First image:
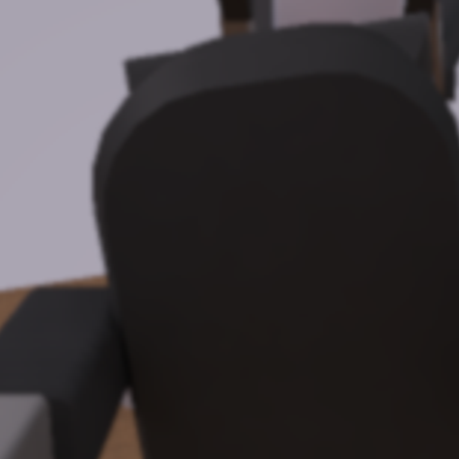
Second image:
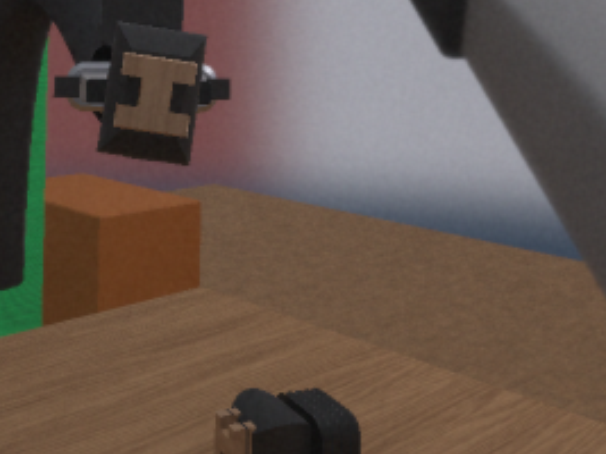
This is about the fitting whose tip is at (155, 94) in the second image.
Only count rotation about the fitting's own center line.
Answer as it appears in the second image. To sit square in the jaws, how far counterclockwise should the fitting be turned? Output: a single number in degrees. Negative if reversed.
8
